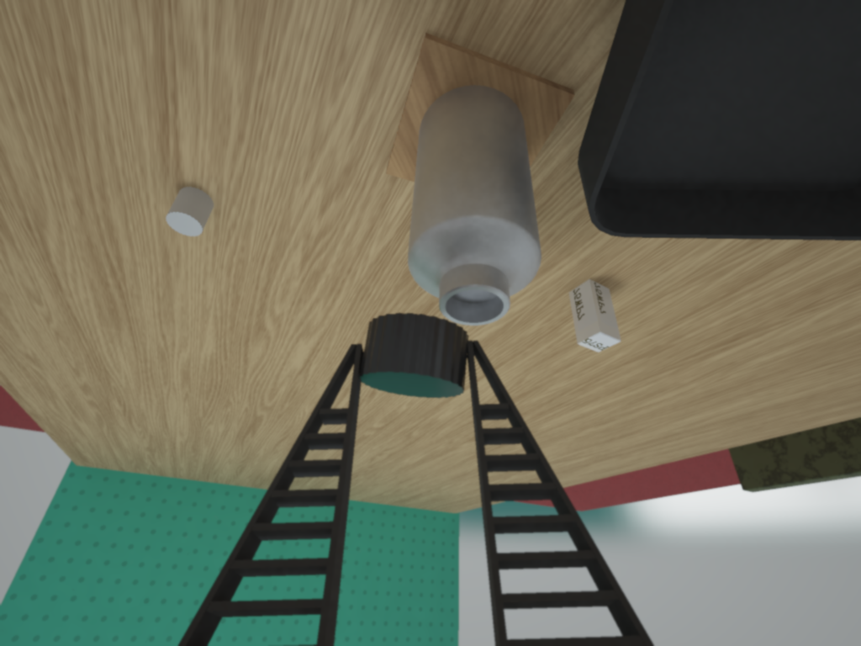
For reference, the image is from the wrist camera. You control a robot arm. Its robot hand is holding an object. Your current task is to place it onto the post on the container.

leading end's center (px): (418, 332)
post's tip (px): (474, 307)
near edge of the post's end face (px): (476, 286)
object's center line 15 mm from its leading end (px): (412, 378)
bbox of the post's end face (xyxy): [440, 286, 508, 325]
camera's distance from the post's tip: 14.7 cm

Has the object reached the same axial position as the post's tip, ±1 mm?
no
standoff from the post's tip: 1.50 cm
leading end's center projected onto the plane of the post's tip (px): (421, 294)
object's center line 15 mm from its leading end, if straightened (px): (415, 375)

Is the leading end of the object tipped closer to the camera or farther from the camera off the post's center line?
closer

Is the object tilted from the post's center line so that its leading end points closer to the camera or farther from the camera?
closer

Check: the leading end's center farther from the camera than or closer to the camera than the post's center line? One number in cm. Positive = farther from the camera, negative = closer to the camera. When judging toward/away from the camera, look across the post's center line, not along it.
-0.71

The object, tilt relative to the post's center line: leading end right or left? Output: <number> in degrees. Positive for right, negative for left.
4

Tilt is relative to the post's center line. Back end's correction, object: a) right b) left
a
